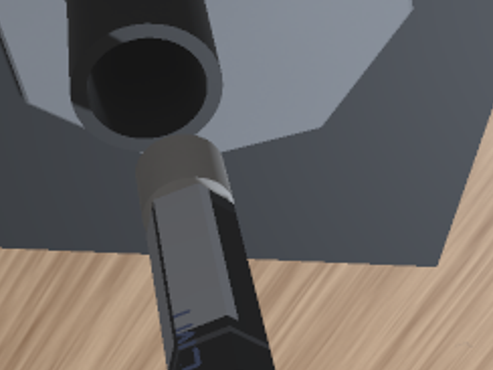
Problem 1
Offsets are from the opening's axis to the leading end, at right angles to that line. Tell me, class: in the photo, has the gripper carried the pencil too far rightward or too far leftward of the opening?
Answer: It has carried it too far rightward.

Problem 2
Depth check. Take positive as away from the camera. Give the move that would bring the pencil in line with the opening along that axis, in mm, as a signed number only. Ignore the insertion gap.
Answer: -4

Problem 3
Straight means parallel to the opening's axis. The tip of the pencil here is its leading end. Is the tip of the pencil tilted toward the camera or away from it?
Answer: toward

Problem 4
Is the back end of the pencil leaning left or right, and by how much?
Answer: Right, 2°

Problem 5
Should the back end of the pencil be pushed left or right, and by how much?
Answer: Left, 2°

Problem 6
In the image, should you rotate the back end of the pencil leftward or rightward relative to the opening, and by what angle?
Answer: Leftward, 2°
